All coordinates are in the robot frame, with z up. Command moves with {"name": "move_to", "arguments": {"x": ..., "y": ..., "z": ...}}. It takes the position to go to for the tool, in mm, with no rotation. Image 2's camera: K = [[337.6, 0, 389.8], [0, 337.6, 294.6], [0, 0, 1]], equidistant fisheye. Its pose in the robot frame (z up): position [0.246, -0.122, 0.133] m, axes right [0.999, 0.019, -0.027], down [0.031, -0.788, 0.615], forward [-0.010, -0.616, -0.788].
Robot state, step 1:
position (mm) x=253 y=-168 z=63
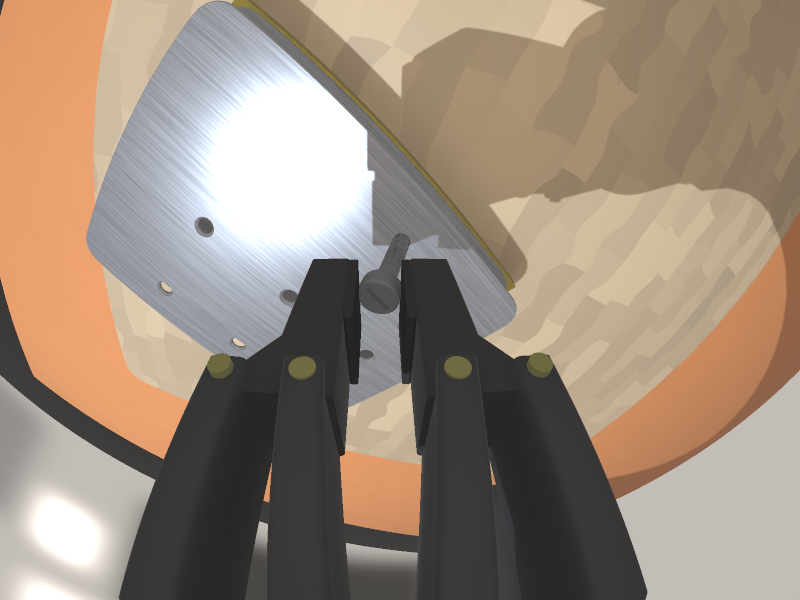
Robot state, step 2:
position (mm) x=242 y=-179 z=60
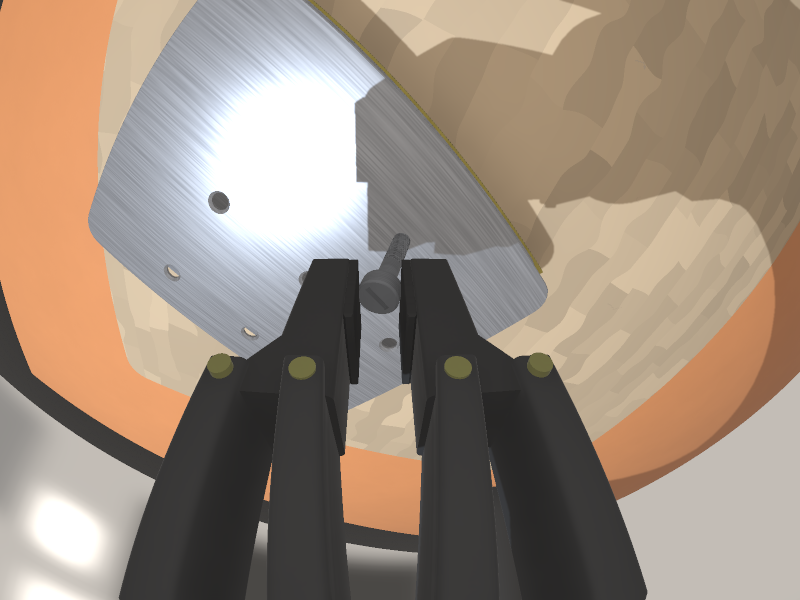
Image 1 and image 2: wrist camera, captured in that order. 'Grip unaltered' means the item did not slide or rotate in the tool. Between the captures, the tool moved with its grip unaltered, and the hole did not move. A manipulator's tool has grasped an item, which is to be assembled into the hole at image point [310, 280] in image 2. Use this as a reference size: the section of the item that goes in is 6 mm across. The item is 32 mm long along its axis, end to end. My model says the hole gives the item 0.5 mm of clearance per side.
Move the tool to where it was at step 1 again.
{"name": "move_to", "arguments": {"x": 253, "y": -168, "z": 63}}
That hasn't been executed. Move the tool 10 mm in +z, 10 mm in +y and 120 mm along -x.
{"name": "move_to", "arguments": {"x": 122, "y": -169, "z": 70}}
